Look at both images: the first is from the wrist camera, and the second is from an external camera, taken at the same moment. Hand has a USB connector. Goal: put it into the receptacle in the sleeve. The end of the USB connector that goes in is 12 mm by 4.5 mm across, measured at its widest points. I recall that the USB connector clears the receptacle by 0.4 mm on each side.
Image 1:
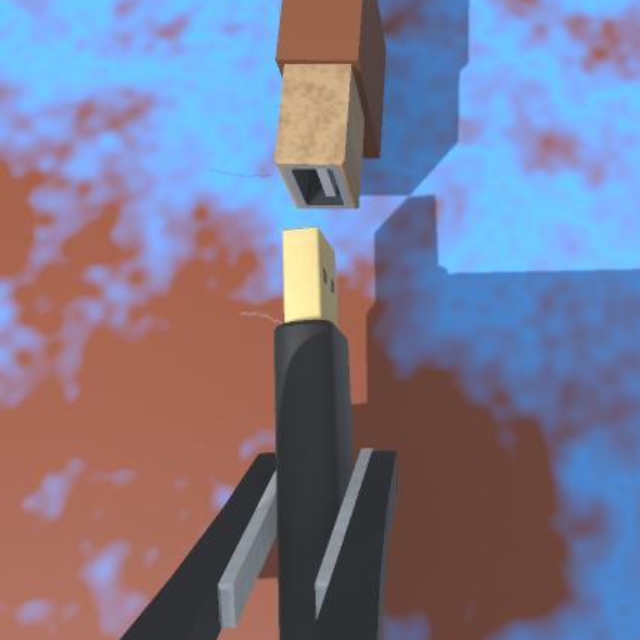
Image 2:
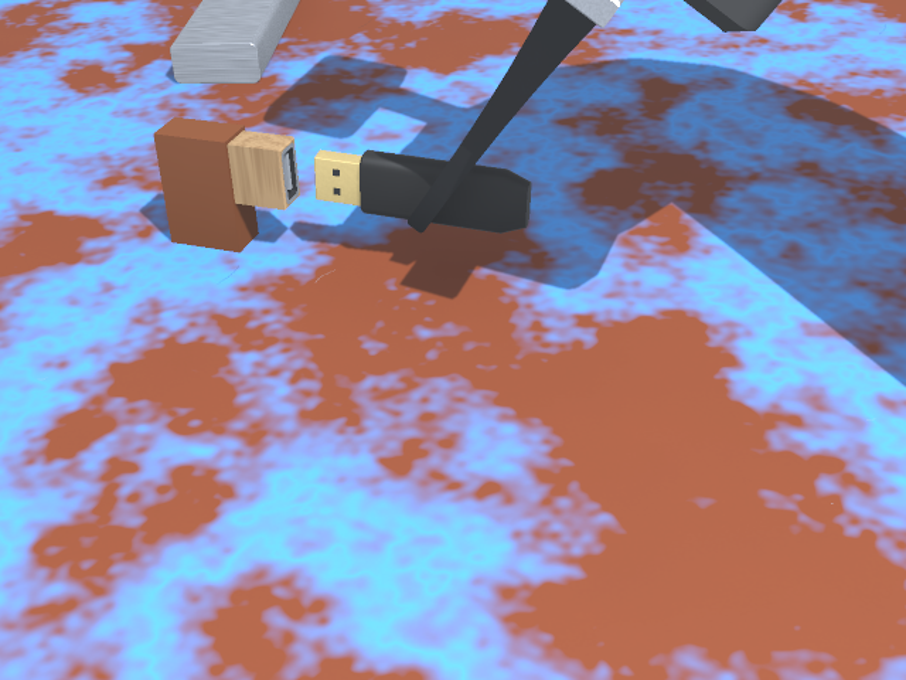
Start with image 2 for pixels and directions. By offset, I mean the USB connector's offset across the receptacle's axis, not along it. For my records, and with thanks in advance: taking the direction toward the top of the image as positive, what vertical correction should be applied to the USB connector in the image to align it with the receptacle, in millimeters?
-0.6 mm

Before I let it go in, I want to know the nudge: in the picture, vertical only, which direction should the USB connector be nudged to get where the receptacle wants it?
Down

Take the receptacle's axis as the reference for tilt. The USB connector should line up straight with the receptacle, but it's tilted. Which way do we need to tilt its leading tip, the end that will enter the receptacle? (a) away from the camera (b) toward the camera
a

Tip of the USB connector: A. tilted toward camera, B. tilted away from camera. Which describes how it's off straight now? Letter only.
A

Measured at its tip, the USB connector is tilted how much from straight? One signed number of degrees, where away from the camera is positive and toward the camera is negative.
-7°

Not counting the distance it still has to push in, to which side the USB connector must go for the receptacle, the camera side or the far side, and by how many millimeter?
To the far side, 0.8 mm.

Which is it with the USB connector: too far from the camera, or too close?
Too close to the camera, 0.8 mm.
